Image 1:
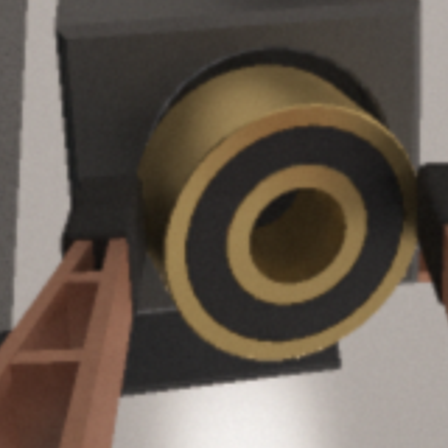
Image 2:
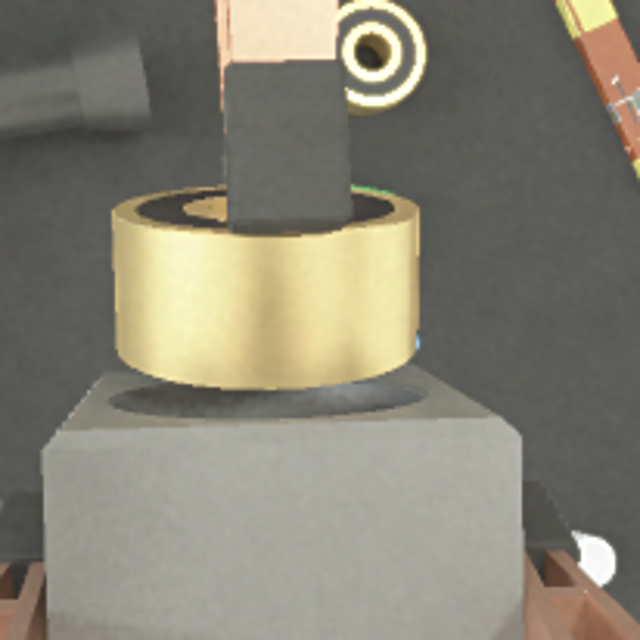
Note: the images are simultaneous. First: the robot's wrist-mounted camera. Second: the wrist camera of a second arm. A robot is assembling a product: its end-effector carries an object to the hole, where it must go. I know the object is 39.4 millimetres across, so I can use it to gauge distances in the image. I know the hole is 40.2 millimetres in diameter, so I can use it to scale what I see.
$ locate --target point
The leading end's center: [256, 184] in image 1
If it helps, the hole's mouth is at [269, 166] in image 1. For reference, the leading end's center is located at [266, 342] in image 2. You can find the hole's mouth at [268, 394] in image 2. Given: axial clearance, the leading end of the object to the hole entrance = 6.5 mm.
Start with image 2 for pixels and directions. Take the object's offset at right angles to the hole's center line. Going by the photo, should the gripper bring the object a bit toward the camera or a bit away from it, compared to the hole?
A bit toward the camera, 3 mm.

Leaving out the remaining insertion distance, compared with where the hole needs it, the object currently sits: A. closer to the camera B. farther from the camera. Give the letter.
B

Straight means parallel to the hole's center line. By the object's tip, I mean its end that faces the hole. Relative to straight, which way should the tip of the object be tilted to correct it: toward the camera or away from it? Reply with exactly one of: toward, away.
toward

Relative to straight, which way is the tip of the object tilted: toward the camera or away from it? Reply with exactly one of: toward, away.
away
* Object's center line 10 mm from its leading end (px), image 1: [278, 211]
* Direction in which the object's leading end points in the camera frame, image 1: [-0.34, -0.24, 0.91]
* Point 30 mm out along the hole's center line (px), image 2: [262, 162]
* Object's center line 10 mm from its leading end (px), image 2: [265, 268]
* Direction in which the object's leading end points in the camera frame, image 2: [0.01, 0.97, 0.23]
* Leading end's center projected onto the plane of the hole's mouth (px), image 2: [267, 391]
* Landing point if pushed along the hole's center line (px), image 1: [250, 167]

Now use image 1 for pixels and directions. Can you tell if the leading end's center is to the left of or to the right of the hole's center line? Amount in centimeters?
0.3 cm left
